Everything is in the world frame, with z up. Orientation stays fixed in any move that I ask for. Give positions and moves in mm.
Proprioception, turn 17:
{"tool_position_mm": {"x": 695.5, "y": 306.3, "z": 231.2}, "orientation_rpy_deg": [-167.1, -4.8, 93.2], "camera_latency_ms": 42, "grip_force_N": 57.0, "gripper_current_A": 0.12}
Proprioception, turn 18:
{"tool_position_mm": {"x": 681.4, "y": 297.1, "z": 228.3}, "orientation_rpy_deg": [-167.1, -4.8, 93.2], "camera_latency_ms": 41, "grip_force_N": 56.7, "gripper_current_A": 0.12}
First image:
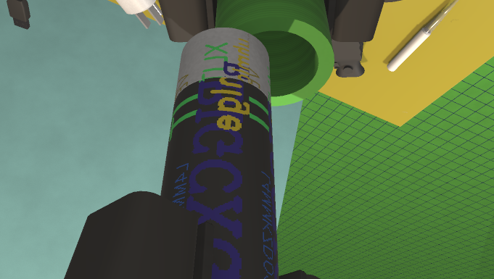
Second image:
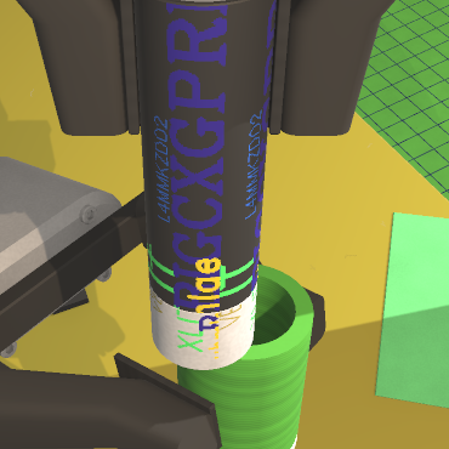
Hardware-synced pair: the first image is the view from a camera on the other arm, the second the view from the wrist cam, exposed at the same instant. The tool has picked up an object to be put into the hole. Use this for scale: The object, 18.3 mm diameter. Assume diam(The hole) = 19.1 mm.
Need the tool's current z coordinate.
228.3 mm

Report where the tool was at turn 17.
{"x": 695.5, "y": 306.3, "z": 231.2}

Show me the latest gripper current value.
0.12 A
